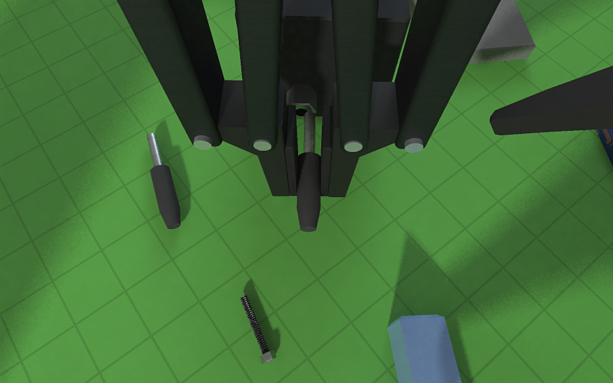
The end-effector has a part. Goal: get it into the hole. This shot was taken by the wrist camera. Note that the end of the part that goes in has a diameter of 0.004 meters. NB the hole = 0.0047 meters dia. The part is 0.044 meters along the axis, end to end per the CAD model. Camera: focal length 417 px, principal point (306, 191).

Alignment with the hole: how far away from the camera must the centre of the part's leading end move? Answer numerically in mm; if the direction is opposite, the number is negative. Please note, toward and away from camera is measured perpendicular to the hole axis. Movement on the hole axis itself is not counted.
+0.9
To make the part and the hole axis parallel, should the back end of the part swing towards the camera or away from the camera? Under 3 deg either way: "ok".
ok
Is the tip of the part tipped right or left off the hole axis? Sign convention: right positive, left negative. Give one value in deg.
0
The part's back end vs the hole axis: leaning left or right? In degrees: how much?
0 deg
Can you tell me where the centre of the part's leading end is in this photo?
(309, 113)
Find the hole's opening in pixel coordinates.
(301, 112)
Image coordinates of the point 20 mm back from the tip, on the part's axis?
(309, 162)
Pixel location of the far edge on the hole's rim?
(301, 116)
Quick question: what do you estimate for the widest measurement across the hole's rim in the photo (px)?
13
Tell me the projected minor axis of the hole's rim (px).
8
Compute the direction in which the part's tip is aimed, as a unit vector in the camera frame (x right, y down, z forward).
[0.01, -0.91, 0.41]
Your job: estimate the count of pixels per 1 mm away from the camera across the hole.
1.6
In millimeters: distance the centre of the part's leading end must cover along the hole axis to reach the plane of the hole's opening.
1.1 mm
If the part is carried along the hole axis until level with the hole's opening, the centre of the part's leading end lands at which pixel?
(309, 111)
